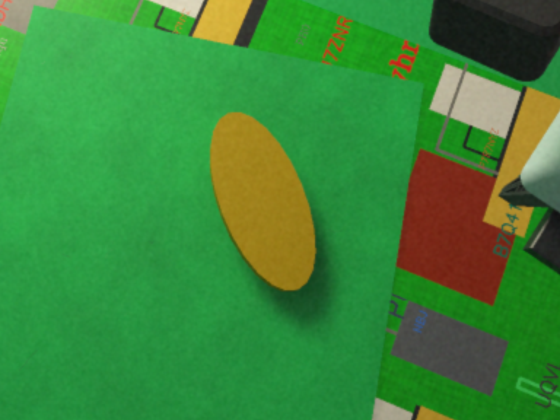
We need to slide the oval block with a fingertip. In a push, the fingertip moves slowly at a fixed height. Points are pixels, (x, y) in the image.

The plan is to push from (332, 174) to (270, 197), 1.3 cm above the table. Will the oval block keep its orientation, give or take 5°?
Yes
